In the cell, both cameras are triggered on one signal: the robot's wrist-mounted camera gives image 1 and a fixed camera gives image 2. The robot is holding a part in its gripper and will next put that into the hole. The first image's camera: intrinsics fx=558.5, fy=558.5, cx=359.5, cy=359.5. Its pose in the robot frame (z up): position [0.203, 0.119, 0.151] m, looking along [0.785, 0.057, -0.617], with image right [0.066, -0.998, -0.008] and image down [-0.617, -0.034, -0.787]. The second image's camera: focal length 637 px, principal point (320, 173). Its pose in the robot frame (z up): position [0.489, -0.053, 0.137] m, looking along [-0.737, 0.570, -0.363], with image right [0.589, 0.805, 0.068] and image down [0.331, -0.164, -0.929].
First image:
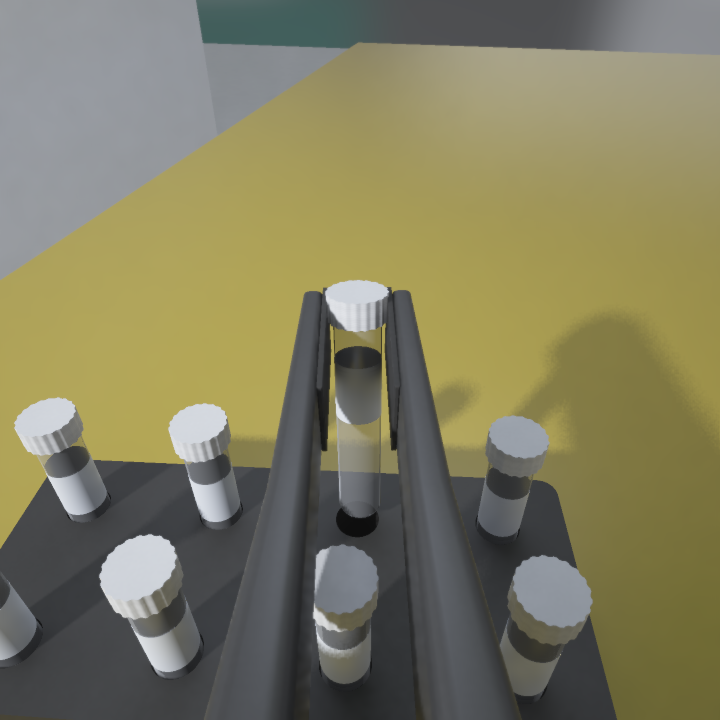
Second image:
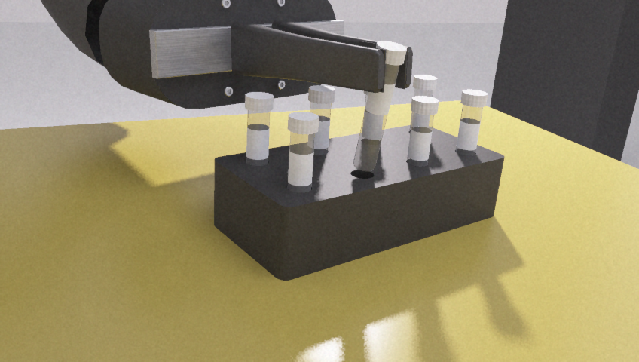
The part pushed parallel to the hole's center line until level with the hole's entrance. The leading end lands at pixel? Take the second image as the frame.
(362, 175)
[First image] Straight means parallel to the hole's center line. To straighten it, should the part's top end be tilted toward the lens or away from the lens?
Toward the lens, 9 degrees.
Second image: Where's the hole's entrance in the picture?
(362, 174)
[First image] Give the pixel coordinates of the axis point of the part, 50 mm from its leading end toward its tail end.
(357, 320)
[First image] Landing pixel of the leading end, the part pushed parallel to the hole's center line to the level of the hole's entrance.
(360, 514)
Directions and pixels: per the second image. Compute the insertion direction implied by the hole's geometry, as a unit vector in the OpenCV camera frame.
[-0.07, 0.93, 0.36]
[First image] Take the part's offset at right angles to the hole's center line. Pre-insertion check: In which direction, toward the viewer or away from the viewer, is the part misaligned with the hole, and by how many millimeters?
Away from the viewer, 1.1 mm
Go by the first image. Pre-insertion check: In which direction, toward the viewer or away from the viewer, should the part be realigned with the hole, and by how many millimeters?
Toward the viewer, 1.1 mm
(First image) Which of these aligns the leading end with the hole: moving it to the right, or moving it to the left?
Left
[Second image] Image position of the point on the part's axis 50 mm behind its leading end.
(388, 60)
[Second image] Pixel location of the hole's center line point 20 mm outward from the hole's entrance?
(366, 132)
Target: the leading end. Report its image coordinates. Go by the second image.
(363, 166)
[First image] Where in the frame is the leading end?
(360, 504)
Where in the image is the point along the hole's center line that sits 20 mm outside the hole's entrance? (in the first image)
(356, 465)
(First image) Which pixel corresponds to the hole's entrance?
(357, 518)
